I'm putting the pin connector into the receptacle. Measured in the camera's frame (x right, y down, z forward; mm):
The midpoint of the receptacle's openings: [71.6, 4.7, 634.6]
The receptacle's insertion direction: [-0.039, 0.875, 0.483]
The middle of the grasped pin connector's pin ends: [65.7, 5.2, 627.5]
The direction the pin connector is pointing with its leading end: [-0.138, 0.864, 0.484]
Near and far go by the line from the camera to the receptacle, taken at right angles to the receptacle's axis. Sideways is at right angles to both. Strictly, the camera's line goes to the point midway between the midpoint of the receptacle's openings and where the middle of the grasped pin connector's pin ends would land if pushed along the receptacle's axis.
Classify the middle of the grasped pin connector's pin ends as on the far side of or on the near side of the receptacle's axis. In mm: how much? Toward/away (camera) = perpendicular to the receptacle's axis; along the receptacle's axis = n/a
Near side, 7.3 mm

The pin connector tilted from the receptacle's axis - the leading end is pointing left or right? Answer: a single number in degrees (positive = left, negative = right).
5.7

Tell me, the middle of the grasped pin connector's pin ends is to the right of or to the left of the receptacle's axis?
Left
